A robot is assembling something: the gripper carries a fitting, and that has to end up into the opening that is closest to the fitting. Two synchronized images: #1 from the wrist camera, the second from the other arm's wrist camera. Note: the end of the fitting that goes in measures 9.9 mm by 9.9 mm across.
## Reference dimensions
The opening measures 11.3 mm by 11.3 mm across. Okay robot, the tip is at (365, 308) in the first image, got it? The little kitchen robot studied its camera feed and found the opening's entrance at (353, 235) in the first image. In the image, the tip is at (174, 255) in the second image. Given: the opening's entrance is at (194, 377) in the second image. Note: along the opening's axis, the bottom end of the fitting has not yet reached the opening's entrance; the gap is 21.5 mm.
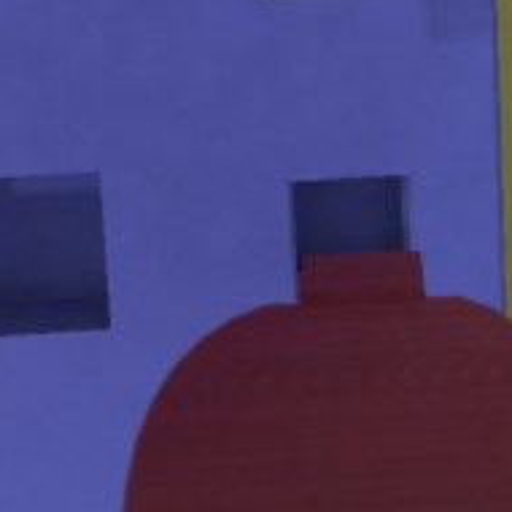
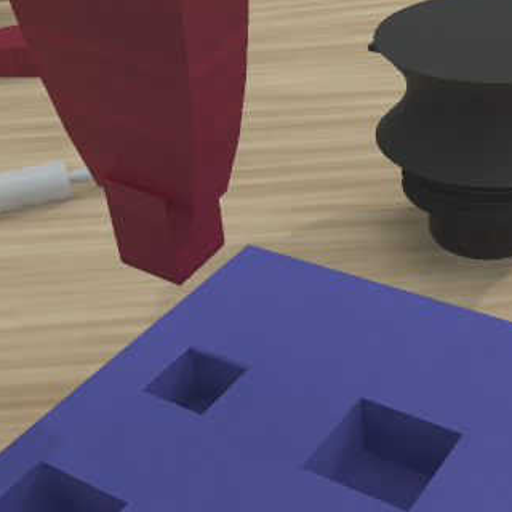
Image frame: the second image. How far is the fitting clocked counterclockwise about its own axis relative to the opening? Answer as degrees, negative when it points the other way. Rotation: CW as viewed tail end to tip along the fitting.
0
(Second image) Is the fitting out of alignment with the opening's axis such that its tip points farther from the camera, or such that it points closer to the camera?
farther
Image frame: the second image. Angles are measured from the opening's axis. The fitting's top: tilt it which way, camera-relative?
Away from the camera.
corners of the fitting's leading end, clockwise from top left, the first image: (307, 256), (417, 251), (422, 359), (313, 364)
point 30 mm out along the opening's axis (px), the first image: (376, 339)
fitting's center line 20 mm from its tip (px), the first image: (363, 376)
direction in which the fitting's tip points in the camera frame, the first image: [-0.02, -0.09, 1.00]
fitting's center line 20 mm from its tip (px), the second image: (149, 121)
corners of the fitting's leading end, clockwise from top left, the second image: (124, 263), (168, 226), (222, 246), (180, 286)
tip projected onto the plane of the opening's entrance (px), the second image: (196, 377)
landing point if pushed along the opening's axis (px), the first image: (350, 237)
